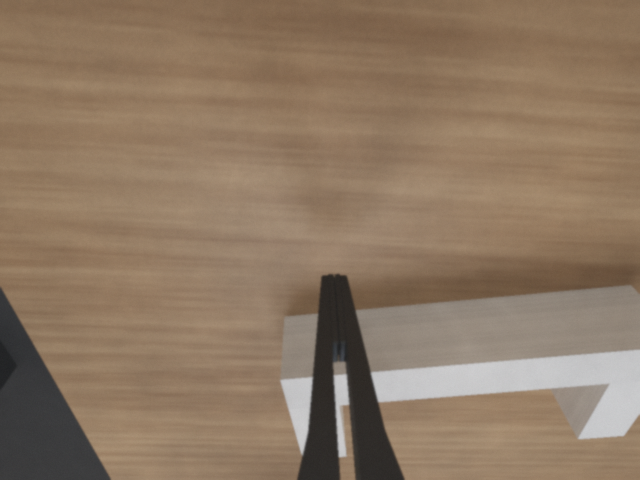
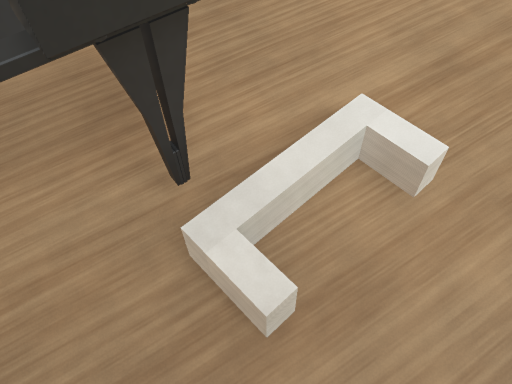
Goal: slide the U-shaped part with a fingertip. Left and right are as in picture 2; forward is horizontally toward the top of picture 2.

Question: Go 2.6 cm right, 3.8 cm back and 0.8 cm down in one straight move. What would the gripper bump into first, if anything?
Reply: The U-shaped part
